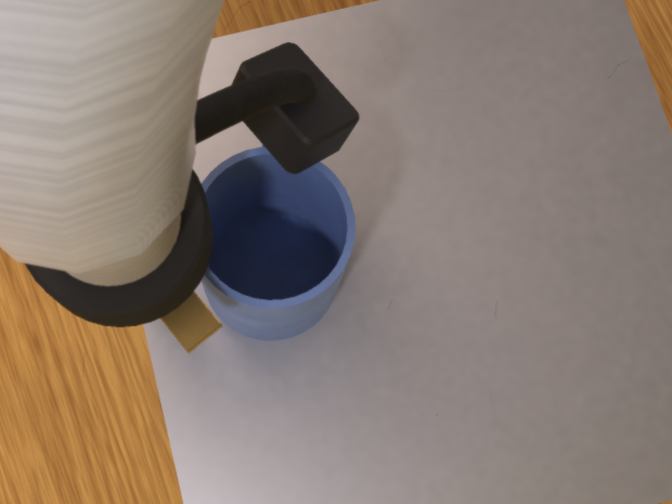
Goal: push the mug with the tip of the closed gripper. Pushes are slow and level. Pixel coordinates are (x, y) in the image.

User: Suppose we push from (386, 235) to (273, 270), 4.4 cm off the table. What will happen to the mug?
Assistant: It slides, and turns clockwise by about 25° (seen from above).
